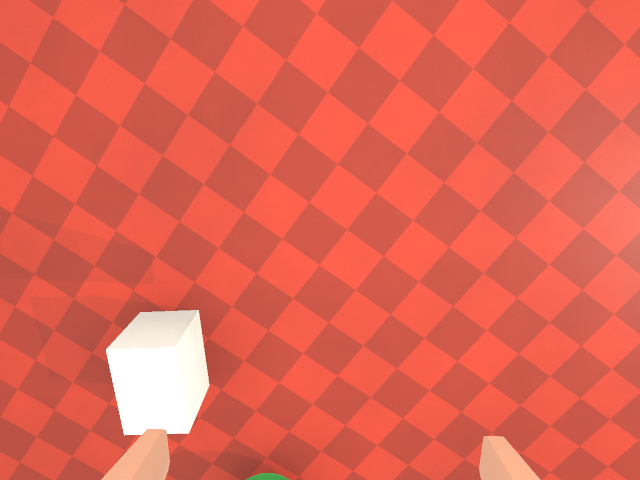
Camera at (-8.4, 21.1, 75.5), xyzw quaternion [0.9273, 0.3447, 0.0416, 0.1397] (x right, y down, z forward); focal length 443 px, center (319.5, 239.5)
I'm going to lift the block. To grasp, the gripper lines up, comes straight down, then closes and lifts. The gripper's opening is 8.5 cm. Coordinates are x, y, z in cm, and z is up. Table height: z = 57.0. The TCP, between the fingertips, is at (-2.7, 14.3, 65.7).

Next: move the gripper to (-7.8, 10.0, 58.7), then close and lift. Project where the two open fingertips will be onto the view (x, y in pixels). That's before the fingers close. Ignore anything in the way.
(69, 324) and (267, 327)

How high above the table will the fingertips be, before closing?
1.7 cm

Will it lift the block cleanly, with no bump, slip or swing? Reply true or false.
true
